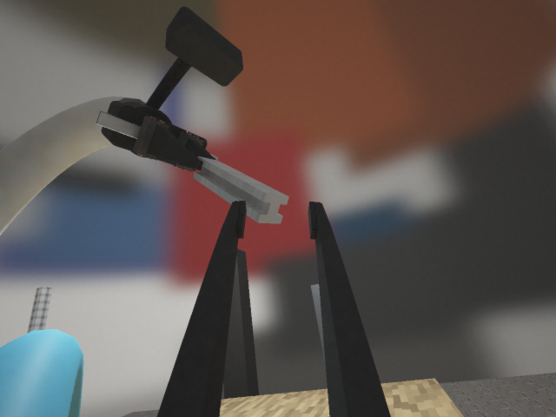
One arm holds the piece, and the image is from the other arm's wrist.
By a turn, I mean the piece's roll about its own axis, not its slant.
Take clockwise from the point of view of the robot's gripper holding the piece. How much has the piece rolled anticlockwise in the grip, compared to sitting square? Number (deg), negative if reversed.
-8

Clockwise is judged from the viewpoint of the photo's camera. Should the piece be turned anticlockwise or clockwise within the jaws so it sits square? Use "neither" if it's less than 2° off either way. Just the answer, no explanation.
clockwise
